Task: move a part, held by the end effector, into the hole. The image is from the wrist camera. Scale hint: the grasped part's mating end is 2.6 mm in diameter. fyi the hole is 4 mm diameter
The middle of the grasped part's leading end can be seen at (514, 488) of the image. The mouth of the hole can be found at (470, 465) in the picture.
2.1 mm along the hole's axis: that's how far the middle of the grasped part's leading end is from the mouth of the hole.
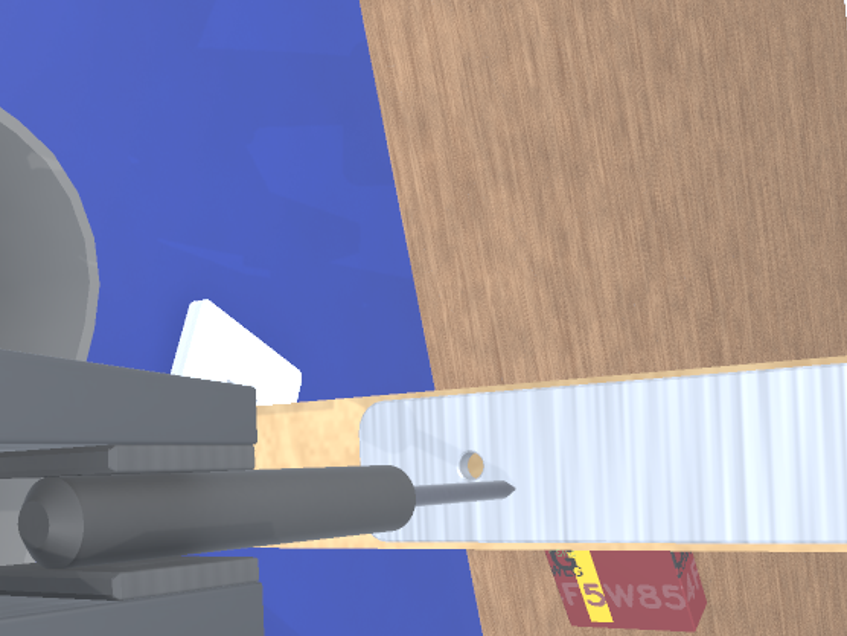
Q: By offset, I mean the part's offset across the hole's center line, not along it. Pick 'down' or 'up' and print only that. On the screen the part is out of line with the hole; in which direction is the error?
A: down
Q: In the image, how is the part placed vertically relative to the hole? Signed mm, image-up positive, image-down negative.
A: -3.5 mm
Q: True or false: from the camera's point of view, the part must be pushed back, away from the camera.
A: True
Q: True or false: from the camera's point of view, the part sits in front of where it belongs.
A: True
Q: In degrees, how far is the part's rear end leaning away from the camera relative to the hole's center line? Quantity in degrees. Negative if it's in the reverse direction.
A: -0.5
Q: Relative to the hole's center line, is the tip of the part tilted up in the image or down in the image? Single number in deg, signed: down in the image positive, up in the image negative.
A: -0.3
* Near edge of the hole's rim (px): (482, 465)
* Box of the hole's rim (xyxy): [458, 452, 482, 479]
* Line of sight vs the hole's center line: 29.7°
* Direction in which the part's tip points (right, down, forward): [0.60, -0.01, 0.80]
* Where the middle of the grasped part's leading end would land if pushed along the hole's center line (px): (521, 488)
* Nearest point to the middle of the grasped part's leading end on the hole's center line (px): (463, 466)
